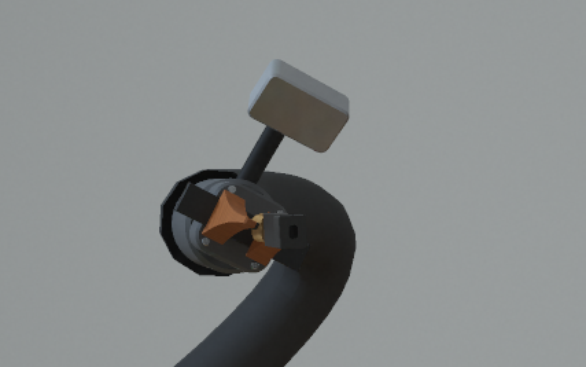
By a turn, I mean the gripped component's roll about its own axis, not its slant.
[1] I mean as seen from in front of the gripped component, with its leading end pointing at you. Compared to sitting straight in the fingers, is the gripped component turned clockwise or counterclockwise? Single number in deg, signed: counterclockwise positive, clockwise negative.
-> 30
